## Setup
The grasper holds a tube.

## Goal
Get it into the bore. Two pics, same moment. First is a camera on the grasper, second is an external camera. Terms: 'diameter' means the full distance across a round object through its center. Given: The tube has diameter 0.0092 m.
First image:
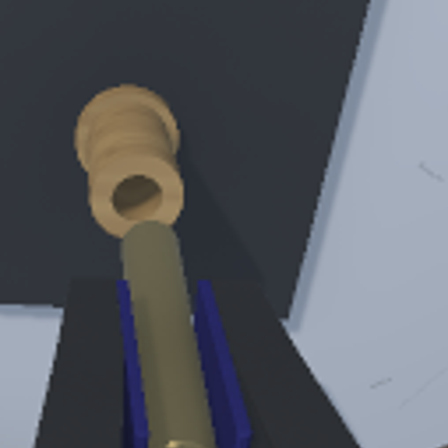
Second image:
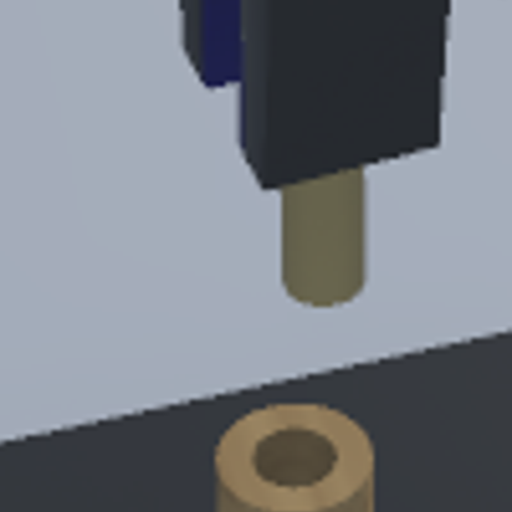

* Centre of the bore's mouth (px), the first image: (137, 198)
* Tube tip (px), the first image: (149, 245)
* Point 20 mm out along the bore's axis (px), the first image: (146, 249)
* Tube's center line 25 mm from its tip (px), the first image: (160, 329)
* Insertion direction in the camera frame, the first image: [0.00, -0.57, 0.82]
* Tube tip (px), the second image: (324, 279)
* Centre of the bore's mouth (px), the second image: (294, 457)
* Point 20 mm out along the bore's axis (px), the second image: (293, 326)
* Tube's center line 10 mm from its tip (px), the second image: (322, 209)
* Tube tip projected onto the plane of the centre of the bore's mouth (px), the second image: (325, 448)
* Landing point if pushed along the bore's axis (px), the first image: (137, 180)
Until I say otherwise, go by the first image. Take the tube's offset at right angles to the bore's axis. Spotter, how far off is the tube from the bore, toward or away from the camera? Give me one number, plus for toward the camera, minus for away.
+3.7 mm
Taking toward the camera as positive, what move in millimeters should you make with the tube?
-3.7 mm
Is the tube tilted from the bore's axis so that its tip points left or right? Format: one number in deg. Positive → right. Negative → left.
1
